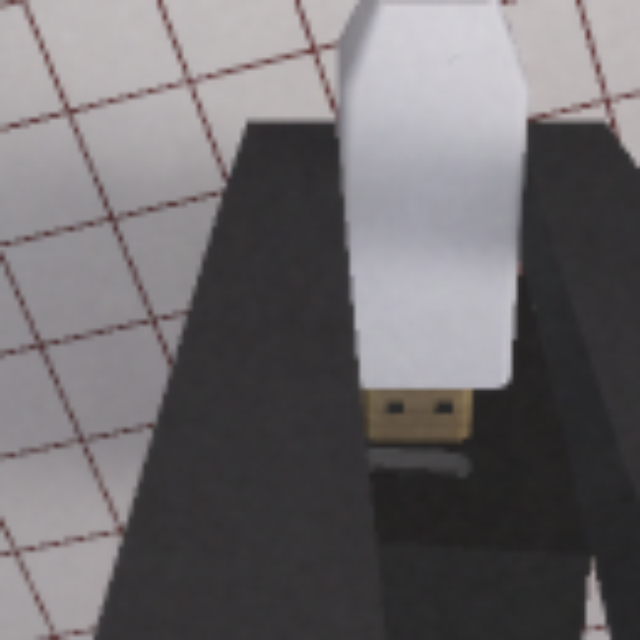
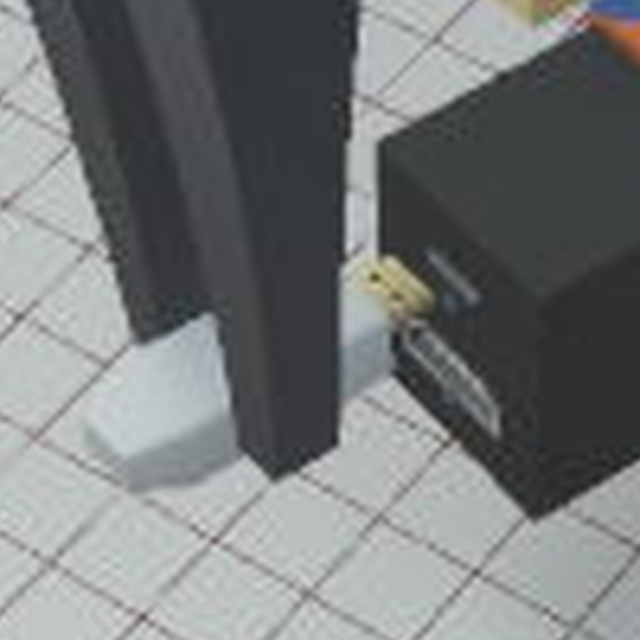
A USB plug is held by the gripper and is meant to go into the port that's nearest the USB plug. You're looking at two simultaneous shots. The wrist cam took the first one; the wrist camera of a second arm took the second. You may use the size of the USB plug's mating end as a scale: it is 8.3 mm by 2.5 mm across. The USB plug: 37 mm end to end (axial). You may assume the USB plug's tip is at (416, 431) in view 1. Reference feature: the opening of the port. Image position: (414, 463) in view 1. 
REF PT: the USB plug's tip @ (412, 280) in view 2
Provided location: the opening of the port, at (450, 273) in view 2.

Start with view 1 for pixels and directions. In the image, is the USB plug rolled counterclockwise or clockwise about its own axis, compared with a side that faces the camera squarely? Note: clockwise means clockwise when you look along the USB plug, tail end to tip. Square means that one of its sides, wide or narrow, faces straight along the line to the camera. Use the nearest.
Counterclockwise
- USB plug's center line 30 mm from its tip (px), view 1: (430, 80)

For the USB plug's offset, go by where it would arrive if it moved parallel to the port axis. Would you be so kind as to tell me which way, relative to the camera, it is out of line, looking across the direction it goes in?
Toward the camera

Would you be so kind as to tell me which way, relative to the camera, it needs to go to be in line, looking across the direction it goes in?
Away from the camera
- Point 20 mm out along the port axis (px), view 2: (289, 363)
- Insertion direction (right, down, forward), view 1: [0.00, 0.93, 0.37]
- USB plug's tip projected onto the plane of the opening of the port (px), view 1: (414, 481)
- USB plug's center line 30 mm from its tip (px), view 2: (165, 419)
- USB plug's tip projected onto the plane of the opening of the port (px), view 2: (450, 259)
